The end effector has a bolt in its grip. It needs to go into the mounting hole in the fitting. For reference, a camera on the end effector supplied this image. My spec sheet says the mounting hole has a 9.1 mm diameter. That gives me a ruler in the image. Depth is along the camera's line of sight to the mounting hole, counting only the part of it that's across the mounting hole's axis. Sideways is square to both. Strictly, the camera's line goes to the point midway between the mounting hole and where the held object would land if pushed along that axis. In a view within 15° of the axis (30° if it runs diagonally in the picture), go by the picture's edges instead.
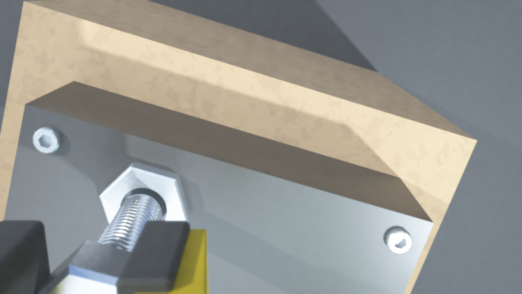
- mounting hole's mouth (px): (143, 209)
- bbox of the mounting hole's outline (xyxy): [120, 187, 166, 231]
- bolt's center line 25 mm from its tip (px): (103, 283)
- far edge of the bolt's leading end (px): (132, 229)
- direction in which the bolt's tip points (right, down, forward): [0.00, -0.28, 0.96]
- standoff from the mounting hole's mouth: 3 mm
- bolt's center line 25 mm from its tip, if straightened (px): (103, 283)
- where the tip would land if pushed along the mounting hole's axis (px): (144, 207)
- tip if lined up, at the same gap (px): (140, 215)

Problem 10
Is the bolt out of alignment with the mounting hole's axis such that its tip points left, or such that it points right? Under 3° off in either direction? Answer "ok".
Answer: ok
